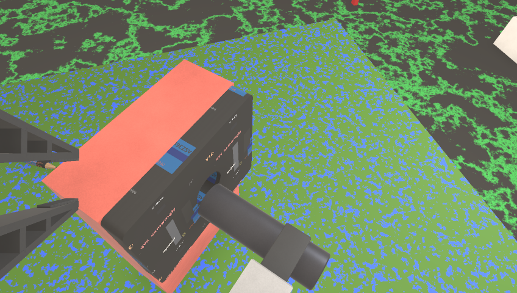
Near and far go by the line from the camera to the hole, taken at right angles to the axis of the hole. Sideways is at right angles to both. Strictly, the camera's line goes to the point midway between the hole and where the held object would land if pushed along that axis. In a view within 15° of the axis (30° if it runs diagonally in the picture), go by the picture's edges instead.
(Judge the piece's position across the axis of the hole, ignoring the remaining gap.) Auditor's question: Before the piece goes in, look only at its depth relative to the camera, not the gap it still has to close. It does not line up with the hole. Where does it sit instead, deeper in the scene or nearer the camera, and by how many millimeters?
Deeper in the scene, 9.4 mm
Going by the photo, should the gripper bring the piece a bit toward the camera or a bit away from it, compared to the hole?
A bit toward the camera, 9.4 mm.
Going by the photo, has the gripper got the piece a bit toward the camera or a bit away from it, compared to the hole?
A bit away from the camera, 9.4 mm.
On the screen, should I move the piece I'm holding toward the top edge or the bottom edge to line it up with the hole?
top
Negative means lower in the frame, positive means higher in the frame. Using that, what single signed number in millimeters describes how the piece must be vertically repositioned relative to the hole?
+6.7 mm
